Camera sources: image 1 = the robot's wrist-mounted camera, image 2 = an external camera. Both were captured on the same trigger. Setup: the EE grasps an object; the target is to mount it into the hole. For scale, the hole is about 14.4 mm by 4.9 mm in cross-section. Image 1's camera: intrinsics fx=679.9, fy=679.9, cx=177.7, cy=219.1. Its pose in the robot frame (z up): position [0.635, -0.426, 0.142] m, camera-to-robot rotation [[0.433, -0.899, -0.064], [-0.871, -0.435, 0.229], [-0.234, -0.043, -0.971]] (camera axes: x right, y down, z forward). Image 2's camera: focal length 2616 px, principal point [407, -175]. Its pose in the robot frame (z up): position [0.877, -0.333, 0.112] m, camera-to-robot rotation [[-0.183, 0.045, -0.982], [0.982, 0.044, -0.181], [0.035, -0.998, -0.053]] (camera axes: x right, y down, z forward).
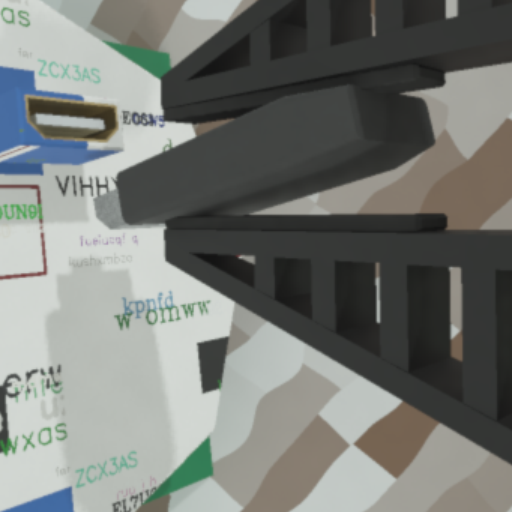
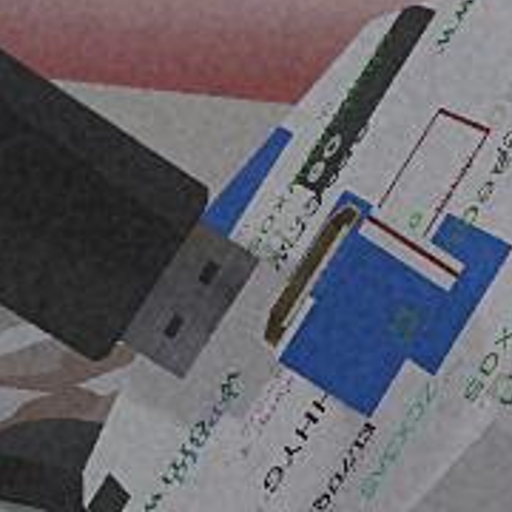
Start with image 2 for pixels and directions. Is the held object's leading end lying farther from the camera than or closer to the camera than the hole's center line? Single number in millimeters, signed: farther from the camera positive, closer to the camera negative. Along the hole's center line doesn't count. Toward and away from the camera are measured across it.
+13.3
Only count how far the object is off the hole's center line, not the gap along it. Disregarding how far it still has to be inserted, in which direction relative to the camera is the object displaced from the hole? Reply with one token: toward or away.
away
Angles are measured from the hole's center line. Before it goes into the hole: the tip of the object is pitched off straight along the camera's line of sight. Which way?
Away from the lens
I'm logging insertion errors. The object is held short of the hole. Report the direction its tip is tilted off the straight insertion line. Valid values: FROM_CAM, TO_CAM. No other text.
FROM_CAM
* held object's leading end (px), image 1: [134, 213]
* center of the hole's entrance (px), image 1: [74, 120]
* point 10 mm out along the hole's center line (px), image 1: [120, 102]
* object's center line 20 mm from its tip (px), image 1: [233, 176]
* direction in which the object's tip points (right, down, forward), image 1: [-0.66, 0.22, 0.72]
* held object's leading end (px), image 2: [214, 314]
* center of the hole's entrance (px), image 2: [309, 272]
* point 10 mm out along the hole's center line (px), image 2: [227, 219]
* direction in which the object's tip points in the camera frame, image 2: [0.71, 0.56, 0.43]
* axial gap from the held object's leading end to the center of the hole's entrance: 0.5 mm
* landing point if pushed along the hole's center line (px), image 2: [218, 316]
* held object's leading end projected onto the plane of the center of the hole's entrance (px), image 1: [132, 214]
